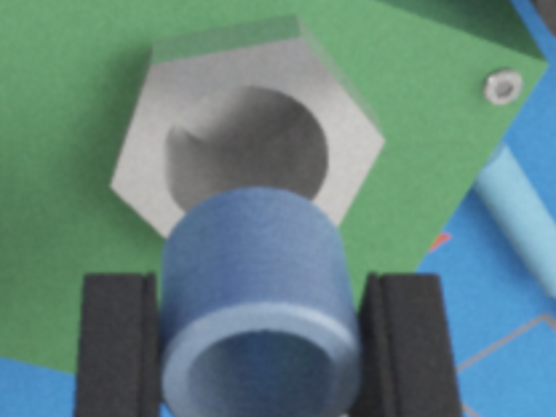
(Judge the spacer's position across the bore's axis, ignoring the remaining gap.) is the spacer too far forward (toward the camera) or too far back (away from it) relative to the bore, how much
too far forward, 2.6 mm

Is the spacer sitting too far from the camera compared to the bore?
No
